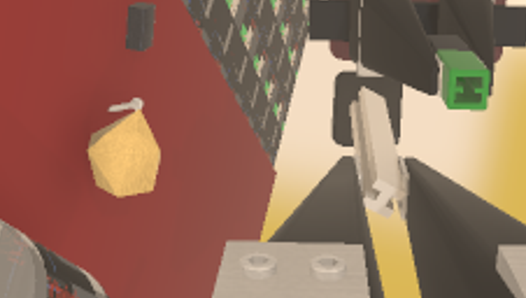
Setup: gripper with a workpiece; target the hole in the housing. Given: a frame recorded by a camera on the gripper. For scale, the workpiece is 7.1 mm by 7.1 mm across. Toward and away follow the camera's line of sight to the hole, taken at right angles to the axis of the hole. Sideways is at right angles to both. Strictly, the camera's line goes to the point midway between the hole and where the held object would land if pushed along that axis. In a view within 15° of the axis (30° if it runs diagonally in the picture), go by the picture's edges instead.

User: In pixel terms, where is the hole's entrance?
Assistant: (468, 90)
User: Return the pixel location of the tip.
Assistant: (367, 102)
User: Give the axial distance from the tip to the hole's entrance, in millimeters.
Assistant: 7.9 mm
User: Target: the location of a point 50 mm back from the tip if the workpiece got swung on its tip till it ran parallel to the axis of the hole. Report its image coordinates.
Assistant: (380, 166)
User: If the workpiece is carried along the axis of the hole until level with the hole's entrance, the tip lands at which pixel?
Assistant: (365, 94)
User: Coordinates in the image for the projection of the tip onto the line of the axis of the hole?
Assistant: (473, 97)
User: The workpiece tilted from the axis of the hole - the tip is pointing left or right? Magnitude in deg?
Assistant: Right, 1.9°
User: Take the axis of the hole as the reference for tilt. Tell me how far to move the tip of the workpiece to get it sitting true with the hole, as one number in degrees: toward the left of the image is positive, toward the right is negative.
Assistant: 1.9°
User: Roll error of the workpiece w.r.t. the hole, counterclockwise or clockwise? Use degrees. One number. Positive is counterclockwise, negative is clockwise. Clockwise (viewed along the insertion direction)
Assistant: -28.2
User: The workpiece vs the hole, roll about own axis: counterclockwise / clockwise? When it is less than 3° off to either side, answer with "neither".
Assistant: Clockwise
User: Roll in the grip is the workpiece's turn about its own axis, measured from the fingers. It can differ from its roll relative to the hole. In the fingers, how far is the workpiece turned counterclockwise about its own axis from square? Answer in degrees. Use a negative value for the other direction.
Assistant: -28.2
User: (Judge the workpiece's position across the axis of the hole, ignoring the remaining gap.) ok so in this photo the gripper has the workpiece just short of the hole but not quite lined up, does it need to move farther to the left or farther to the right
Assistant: farther to the right
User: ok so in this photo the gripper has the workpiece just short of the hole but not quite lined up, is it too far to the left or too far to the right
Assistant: too far to the left
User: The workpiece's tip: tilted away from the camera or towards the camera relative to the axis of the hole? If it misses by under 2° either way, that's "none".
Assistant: Towards
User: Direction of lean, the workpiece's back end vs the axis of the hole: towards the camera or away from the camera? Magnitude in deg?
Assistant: Away, 3.9°
